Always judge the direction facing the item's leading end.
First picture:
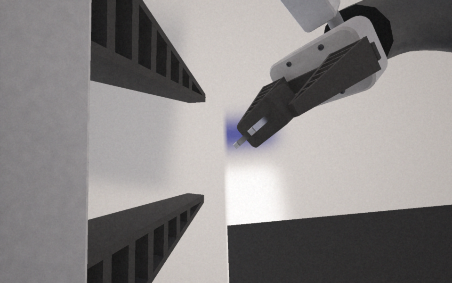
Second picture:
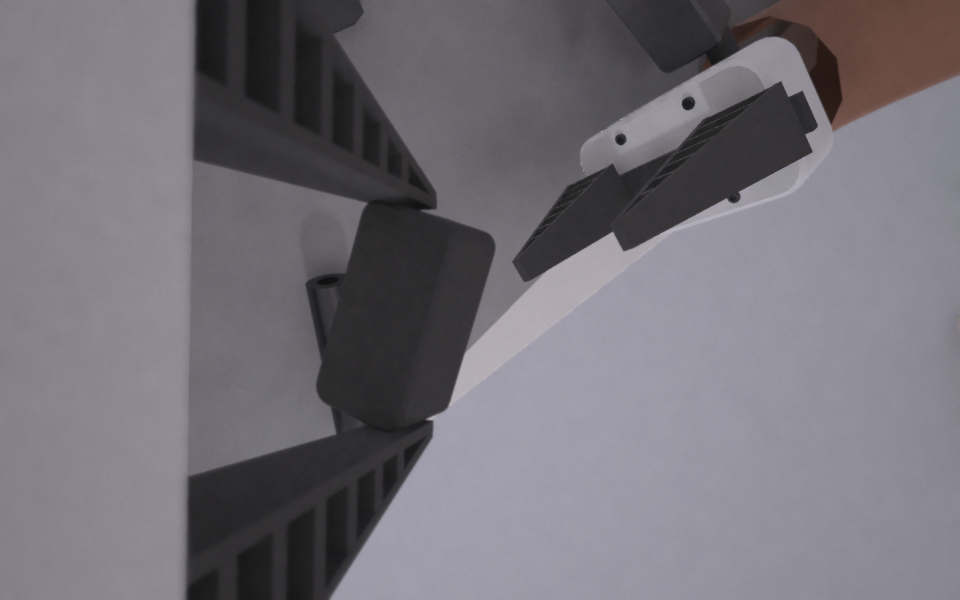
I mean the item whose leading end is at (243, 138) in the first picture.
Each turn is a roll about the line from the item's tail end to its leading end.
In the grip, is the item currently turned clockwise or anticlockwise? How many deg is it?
Anticlockwise, 17.1°
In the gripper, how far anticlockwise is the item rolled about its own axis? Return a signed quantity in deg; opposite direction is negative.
17.1
